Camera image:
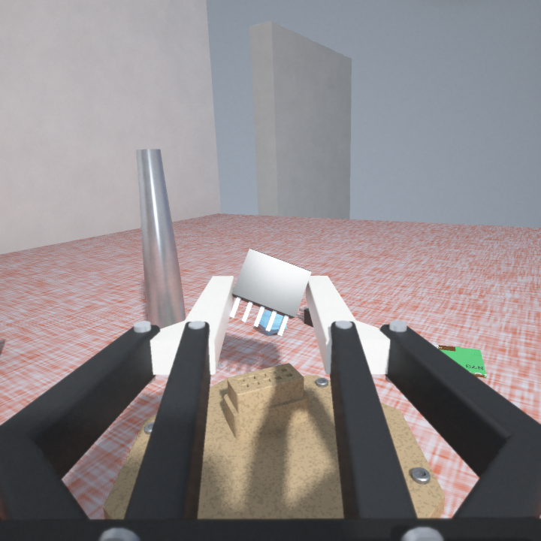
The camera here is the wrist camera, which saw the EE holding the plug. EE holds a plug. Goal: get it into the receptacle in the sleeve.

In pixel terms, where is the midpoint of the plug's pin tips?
(255, 326)

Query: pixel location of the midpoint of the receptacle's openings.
(265, 377)

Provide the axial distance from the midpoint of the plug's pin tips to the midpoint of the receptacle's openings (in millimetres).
27 mm

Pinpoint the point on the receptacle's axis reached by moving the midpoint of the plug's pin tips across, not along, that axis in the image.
(262, 319)

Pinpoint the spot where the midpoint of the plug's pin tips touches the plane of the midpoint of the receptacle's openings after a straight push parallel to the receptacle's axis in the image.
(258, 385)

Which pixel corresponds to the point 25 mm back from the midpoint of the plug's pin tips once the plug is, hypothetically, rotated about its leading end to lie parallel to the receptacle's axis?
(252, 265)

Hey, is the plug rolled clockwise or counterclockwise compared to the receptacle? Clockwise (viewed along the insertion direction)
Clockwise

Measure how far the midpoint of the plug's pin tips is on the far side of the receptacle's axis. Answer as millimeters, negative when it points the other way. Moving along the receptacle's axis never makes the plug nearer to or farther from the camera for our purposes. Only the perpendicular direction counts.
-6

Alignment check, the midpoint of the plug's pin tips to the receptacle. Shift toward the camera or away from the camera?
Away

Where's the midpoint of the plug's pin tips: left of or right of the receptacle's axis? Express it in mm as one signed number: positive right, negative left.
-3

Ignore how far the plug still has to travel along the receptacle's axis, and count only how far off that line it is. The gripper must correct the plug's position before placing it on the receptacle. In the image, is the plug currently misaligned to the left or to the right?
To the left

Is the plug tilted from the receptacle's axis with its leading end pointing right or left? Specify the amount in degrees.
Left, 24°

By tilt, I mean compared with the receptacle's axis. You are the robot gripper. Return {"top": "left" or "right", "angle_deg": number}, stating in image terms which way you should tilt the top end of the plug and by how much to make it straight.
{"top": "left", "angle_deg": 24}

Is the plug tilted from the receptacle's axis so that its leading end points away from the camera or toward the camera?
Toward
